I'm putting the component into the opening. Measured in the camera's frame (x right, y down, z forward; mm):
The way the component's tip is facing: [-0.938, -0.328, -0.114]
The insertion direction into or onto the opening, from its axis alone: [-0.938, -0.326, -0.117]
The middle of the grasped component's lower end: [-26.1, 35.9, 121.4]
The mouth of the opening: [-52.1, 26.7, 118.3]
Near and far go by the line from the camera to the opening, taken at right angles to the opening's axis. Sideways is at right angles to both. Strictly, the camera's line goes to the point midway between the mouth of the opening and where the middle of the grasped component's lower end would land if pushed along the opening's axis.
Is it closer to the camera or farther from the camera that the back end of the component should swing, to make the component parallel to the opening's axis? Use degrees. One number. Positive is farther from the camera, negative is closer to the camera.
0
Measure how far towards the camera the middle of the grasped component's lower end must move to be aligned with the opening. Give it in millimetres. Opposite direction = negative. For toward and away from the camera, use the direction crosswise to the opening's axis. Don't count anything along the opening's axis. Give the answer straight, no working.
-0.1
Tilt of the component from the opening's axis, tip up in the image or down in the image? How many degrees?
0°
